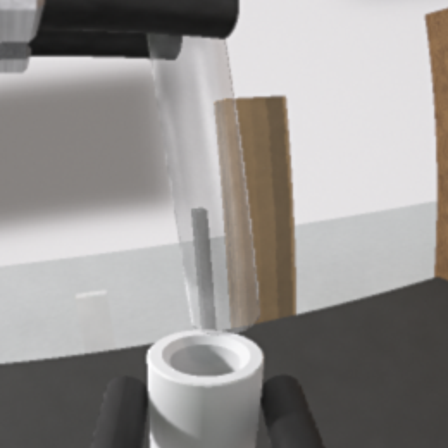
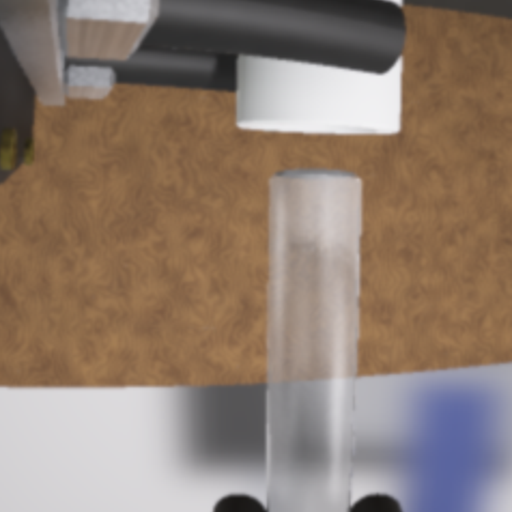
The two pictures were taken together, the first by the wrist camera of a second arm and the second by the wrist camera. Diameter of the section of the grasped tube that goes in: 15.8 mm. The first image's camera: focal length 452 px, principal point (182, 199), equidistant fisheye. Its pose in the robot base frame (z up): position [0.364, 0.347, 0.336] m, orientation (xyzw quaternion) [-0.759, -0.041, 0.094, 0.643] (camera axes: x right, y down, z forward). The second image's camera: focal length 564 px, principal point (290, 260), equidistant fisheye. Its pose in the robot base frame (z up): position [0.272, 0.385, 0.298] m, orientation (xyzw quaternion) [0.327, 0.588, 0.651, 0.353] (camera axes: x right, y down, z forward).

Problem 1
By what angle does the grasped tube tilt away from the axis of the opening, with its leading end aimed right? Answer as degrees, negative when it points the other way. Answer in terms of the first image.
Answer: 8.5
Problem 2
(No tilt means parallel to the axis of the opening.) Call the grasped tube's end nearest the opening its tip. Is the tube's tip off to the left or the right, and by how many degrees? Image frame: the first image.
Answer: The right, 8.5°
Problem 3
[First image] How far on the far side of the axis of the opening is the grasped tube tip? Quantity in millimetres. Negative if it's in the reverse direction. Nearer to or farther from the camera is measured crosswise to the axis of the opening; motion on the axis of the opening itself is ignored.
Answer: 2.3
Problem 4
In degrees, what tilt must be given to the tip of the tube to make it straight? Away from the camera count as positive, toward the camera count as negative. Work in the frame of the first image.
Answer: -3.3°
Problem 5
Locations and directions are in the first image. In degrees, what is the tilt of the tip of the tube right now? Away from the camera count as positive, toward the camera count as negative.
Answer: +3.3°
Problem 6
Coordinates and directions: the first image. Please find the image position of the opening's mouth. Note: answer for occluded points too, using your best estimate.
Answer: (205, 353)
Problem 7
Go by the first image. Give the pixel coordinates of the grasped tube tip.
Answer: (226, 320)
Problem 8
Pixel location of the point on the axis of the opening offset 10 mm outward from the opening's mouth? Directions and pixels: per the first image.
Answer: (206, 314)
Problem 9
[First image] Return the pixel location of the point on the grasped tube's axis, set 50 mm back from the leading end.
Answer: (195, 97)
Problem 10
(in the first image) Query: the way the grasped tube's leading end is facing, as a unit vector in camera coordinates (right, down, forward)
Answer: [0.15, 0.97, 0.20]
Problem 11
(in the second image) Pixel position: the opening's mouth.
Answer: (317, 128)
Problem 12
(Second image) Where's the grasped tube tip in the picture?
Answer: (315, 174)
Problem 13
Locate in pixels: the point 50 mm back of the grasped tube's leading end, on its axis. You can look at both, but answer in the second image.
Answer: (310, 452)
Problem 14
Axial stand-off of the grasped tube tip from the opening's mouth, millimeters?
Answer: 7.8 mm
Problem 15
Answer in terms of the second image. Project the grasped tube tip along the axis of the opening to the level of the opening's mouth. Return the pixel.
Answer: (316, 130)
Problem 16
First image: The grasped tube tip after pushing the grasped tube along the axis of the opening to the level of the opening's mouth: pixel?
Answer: (224, 349)
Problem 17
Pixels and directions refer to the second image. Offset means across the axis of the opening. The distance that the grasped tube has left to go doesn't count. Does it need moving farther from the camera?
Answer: No.
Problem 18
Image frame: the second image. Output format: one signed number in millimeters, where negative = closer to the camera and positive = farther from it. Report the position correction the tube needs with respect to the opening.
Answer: -5.0
